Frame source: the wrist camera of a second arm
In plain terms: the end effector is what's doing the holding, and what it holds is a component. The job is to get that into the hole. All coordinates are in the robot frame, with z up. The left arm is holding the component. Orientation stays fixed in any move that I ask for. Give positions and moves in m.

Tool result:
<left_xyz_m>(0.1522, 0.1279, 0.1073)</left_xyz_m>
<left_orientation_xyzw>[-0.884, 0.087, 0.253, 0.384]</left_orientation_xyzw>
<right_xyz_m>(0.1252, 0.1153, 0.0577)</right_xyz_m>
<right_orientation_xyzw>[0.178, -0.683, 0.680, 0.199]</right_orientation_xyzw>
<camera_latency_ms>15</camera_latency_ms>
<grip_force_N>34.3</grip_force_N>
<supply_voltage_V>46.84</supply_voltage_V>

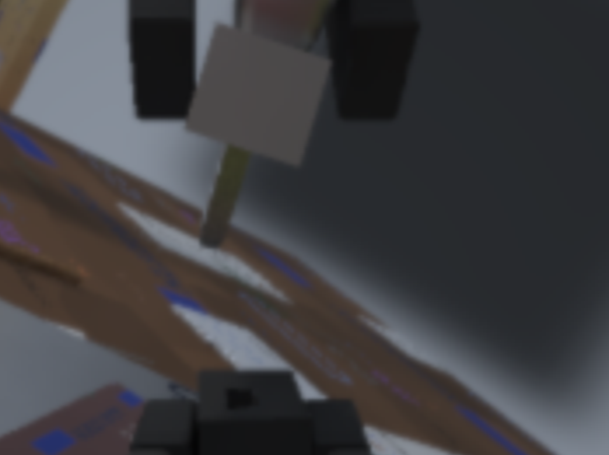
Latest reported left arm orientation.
[-0.884, 0.087, 0.253, 0.384]
